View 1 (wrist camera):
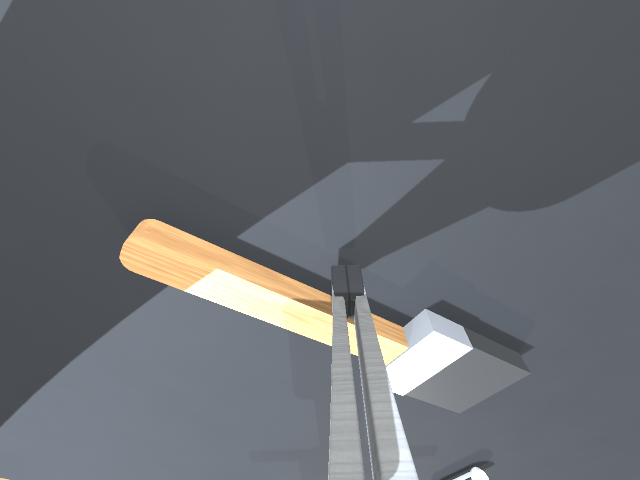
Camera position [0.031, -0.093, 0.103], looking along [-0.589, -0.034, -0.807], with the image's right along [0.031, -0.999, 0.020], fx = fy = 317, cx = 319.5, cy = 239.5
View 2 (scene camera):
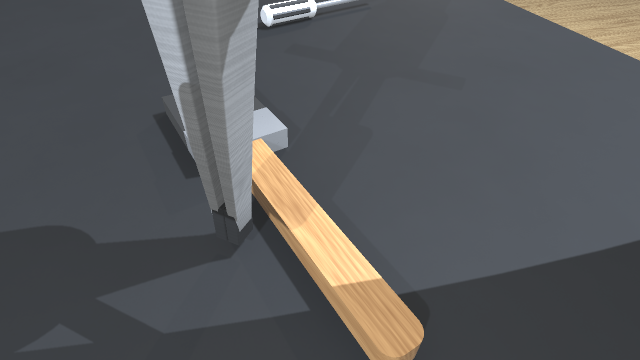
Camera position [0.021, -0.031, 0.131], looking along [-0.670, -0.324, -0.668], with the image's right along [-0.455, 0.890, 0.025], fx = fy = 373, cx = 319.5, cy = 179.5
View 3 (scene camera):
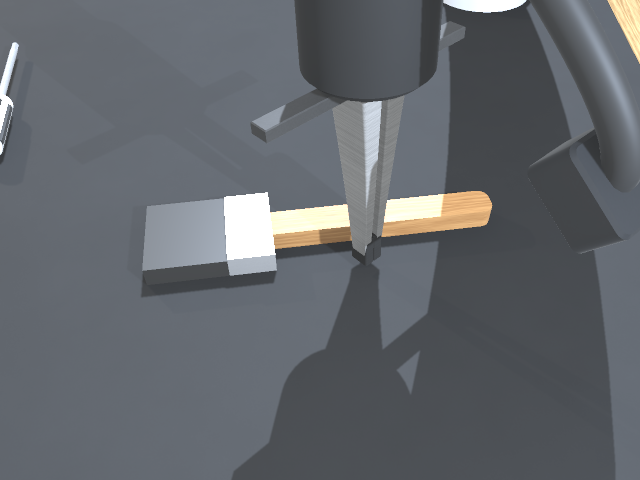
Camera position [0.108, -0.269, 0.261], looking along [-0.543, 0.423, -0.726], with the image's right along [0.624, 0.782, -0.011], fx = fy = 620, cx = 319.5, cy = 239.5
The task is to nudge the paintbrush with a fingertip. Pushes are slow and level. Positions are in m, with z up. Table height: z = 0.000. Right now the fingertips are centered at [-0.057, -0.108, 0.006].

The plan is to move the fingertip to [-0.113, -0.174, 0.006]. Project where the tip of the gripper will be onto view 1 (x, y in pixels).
[462, 355]

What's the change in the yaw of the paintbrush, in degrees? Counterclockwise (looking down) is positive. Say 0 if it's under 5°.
-13
